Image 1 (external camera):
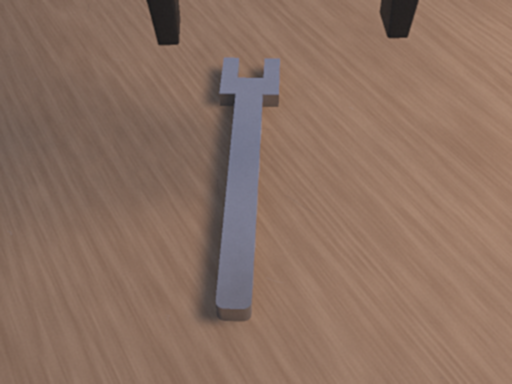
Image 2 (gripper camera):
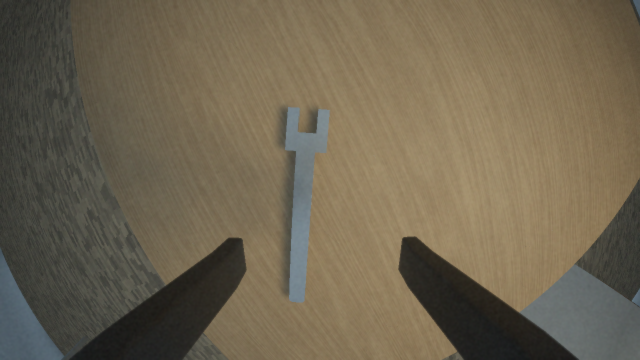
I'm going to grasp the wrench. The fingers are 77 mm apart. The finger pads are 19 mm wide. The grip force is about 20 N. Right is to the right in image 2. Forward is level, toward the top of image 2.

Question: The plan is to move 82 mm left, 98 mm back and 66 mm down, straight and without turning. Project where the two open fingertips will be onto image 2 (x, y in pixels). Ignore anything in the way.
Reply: (197, 304) and (273, 314)

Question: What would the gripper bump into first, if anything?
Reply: Nothing
